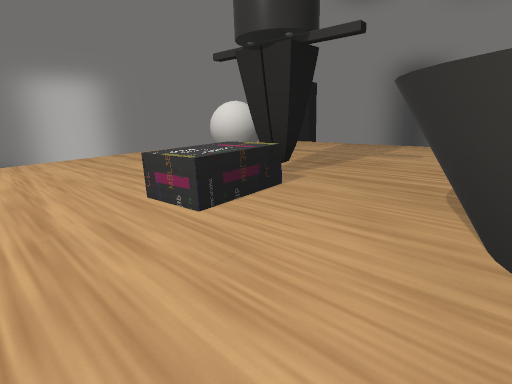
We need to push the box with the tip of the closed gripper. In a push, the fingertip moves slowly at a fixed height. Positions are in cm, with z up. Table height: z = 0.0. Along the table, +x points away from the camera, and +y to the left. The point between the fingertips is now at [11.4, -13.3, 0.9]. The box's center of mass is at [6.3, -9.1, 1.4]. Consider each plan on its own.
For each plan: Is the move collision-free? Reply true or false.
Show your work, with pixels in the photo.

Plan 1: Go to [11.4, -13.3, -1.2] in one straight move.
Path of the gripper's tip: [278, 162] to [278, 186]
Height above the table: 0.9 cm to -1.2 cm
After 0.9 cm, a finger hits the table at [279, 172].
Answer: false

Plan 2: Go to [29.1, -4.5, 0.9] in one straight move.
Path of the gripper's tip: [278, 162] to [205, 144]
Height above the table: 0.9 cm to 0.9 cm
After 10.5 cm, a finger hits the ball at [224, 119].
Answer: false
